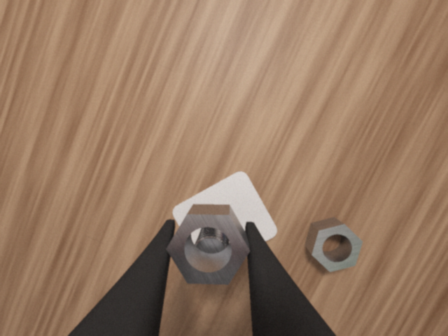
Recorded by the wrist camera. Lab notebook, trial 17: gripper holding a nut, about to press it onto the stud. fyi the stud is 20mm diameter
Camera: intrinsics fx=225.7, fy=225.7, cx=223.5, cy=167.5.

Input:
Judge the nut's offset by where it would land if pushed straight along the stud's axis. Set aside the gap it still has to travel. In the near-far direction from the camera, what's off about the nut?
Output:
It's too near the camera.
